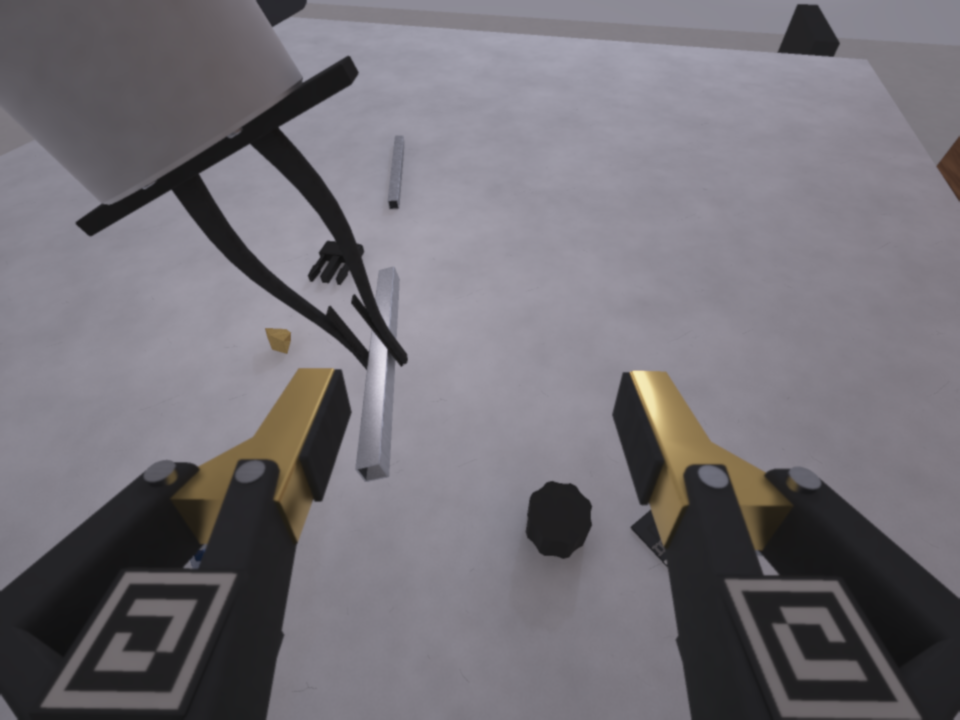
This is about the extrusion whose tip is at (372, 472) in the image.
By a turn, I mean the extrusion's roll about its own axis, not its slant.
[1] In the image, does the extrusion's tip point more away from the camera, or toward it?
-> Toward

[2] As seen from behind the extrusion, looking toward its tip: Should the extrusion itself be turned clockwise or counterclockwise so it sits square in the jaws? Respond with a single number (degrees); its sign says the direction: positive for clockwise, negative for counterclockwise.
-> +11

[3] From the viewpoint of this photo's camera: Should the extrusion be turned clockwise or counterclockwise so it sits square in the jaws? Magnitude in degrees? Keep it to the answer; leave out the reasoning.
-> 11° counterclockwise
